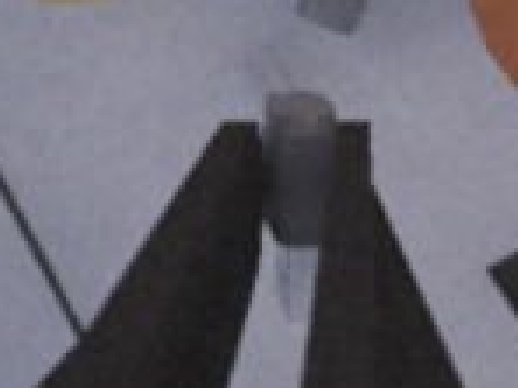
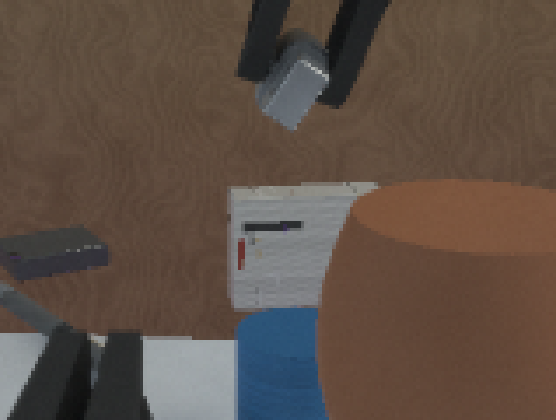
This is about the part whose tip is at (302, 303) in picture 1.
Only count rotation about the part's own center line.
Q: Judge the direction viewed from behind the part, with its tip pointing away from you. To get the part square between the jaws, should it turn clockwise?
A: yes
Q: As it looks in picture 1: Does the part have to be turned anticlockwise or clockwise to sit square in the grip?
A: clockwise
